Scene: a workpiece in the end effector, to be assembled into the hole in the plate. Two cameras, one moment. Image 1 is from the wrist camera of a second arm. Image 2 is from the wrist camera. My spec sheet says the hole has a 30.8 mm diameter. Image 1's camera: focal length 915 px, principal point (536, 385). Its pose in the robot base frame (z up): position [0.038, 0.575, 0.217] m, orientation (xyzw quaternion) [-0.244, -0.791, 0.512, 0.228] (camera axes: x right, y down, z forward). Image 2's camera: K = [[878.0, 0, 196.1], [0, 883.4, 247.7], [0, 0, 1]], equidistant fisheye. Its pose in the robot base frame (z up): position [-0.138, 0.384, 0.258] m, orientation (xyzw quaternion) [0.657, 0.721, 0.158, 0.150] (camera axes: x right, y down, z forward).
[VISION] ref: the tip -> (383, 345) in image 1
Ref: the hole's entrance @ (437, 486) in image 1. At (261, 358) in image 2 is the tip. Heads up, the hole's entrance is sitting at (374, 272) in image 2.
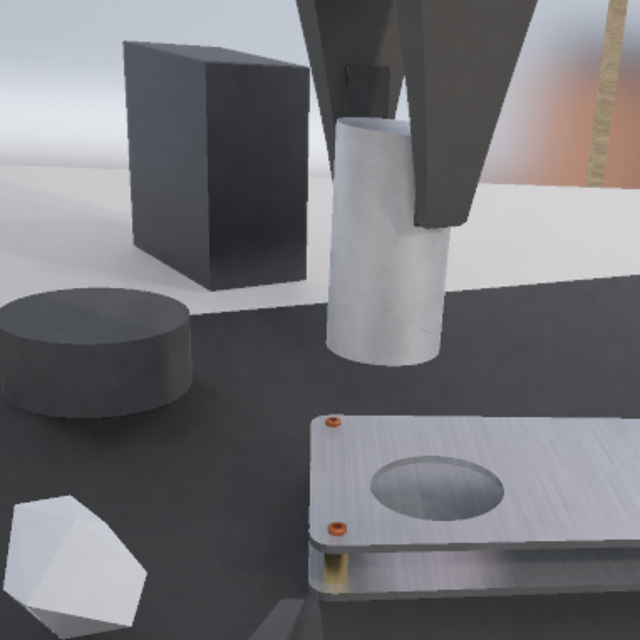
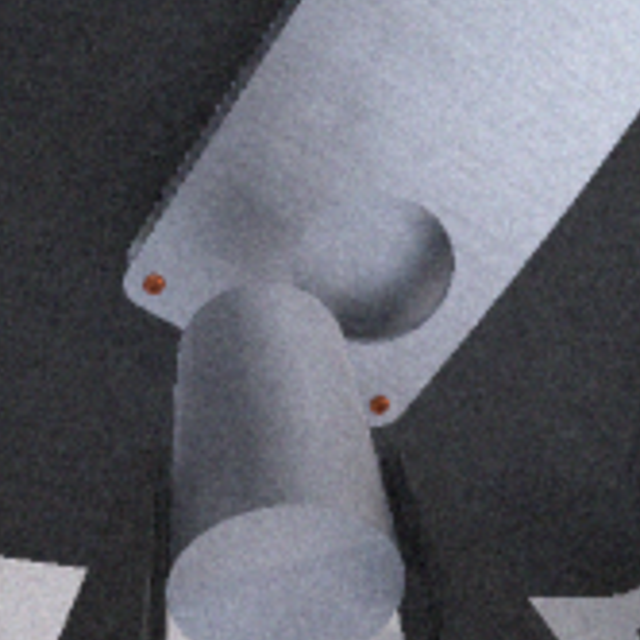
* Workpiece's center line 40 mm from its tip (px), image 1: (395, 172)
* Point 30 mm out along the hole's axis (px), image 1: (447, 364)
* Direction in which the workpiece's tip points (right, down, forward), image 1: [-0.13, 0.93, 0.36]
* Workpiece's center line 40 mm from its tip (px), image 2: (280, 534)
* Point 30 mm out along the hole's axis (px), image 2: (406, 360)
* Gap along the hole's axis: 27 mm
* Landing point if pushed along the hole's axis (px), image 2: (253, 277)
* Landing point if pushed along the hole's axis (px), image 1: (377, 450)

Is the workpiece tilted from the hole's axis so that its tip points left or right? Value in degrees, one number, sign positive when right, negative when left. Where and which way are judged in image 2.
0

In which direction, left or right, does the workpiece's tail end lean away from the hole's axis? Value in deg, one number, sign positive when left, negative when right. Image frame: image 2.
0

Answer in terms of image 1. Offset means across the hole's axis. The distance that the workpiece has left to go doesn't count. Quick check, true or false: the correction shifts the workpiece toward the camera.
True
